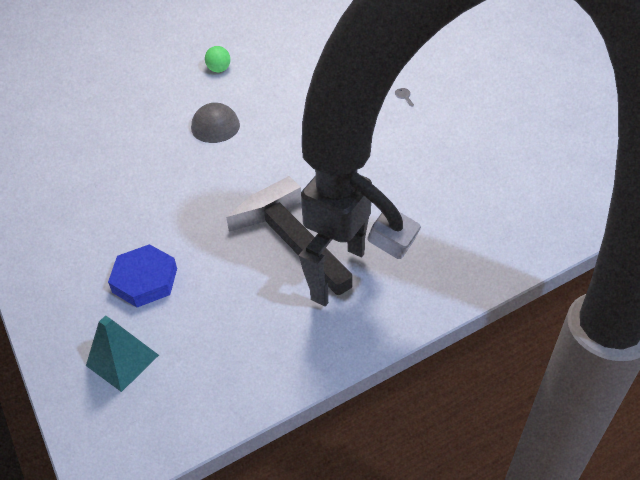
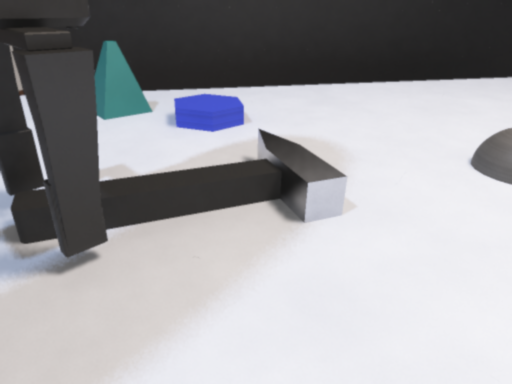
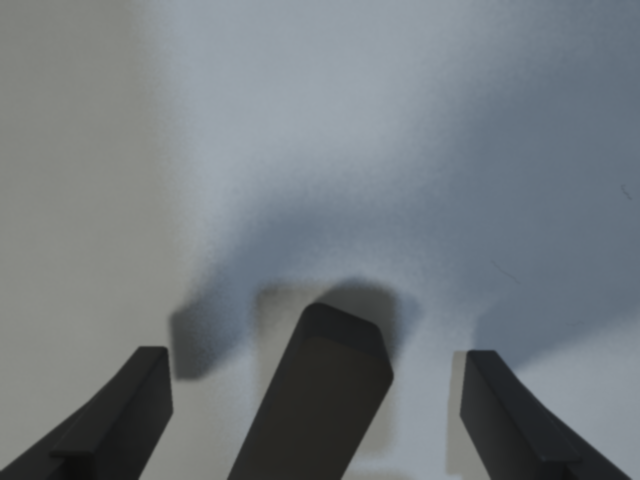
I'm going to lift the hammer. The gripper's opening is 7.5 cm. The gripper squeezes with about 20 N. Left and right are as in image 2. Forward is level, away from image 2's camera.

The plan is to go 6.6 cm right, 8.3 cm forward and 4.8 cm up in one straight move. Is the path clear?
Yes
